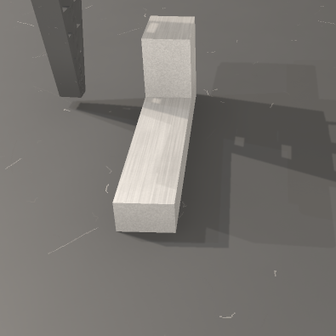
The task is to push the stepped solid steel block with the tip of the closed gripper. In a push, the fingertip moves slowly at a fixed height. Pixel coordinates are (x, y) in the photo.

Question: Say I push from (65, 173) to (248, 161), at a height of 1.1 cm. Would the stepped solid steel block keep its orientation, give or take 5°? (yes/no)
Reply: no
